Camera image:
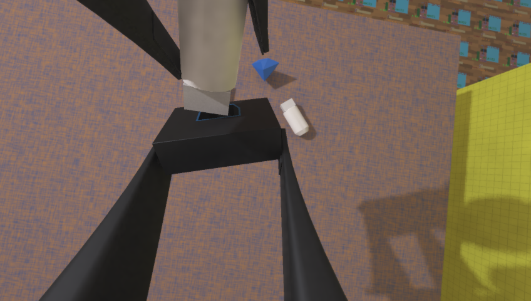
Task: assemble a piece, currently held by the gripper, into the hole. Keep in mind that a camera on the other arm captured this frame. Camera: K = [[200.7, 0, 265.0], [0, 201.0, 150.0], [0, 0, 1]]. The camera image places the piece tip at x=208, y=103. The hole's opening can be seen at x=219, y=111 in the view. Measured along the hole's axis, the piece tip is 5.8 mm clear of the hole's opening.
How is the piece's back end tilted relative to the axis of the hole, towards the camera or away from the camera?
towards
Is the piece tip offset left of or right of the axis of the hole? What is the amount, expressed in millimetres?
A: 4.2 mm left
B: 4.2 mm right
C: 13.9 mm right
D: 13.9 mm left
A
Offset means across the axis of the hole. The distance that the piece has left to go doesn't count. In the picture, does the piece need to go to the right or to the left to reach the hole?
It needs to go to the right.
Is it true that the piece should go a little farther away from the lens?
Yes
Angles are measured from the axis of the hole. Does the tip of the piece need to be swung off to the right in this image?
Yes.
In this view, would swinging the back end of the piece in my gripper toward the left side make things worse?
No
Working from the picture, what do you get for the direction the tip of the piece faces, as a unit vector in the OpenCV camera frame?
[-0.24, 0.69, 0.68]
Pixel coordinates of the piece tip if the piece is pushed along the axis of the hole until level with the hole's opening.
x=211, y=115
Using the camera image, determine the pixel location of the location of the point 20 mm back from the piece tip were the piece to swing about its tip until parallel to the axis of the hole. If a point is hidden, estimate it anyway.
x=197, y=56
